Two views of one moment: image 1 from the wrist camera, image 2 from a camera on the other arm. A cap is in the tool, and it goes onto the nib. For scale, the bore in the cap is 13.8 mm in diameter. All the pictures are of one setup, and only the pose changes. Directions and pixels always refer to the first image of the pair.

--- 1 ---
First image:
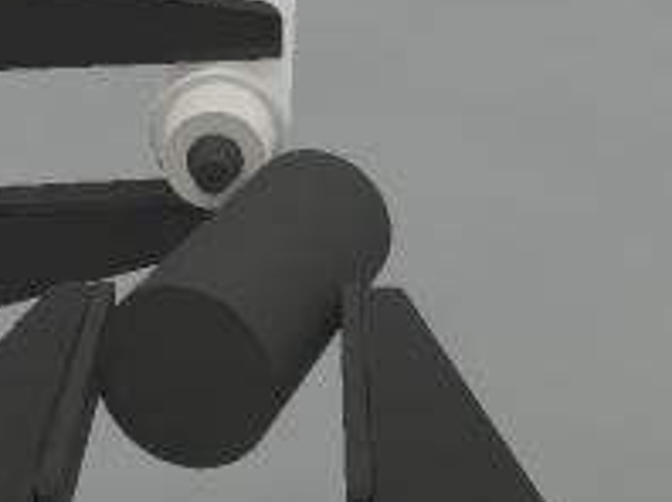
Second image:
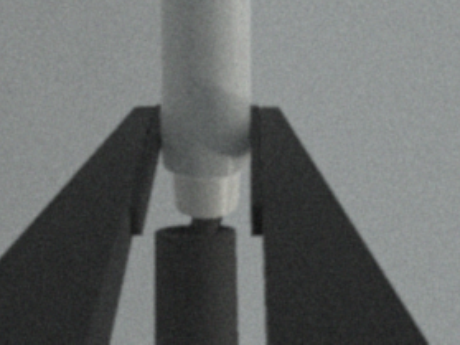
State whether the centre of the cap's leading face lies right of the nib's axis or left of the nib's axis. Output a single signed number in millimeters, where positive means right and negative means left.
+11.8

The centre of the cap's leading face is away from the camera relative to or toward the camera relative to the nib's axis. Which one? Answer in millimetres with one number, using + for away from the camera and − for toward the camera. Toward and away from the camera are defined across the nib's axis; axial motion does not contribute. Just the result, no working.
+1.9
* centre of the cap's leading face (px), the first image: (316, 223)
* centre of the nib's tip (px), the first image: (211, 178)
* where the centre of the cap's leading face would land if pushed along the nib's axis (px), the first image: (316, 202)

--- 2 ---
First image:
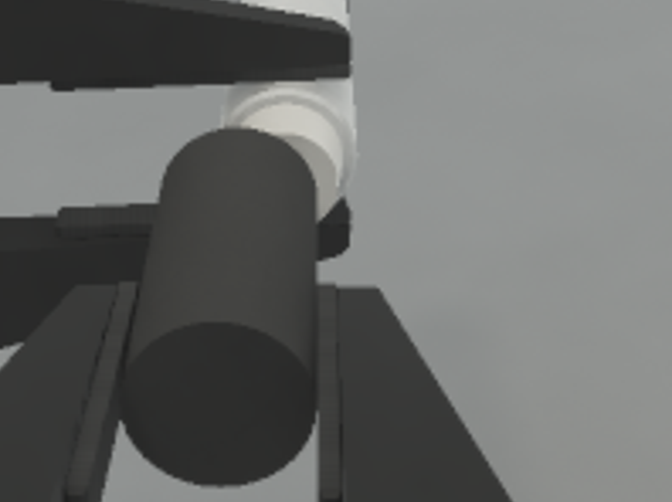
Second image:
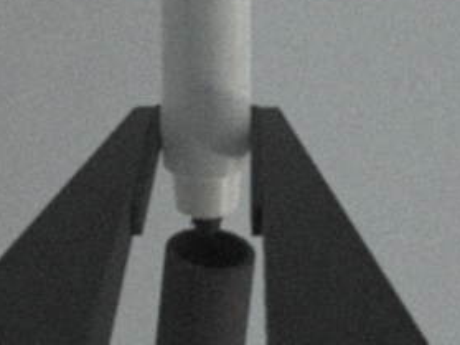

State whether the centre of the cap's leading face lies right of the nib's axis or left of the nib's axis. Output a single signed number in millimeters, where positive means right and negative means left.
-4.9

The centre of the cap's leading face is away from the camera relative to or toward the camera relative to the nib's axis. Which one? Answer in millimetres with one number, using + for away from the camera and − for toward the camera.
-0.7
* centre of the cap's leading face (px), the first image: (238, 196)
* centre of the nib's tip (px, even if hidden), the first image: (284, 202)
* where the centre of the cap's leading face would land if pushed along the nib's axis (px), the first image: (239, 192)
